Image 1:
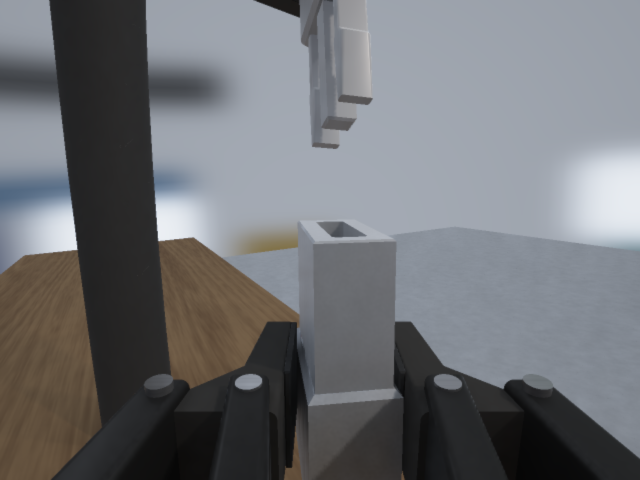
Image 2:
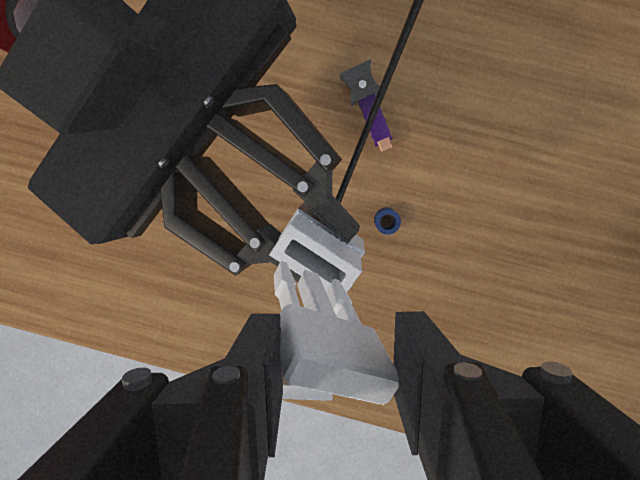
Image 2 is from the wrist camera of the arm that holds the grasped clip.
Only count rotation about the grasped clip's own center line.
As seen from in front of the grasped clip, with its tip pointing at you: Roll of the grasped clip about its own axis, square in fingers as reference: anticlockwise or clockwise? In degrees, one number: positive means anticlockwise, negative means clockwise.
26.9

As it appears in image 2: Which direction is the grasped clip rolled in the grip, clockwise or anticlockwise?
Clockwise

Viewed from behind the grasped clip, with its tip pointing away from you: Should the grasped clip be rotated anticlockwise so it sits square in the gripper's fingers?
Yes

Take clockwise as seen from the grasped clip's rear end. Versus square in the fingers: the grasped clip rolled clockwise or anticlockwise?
Clockwise
